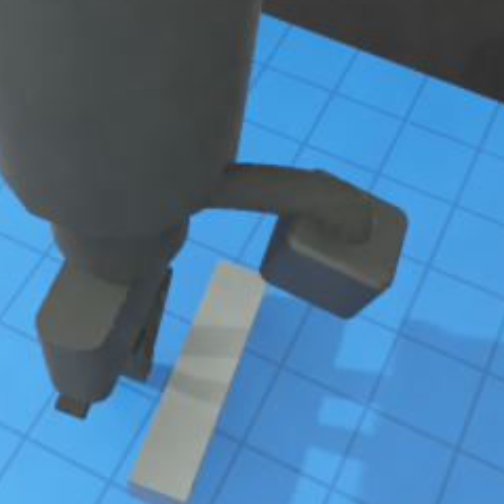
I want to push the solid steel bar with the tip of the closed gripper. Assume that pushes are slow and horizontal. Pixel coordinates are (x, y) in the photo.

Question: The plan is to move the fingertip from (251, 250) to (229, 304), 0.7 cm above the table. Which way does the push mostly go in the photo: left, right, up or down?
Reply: down

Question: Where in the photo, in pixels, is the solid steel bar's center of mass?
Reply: (201, 382)

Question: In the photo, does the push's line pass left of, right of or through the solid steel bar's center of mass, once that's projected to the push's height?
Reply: Through it

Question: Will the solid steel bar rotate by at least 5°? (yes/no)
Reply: no
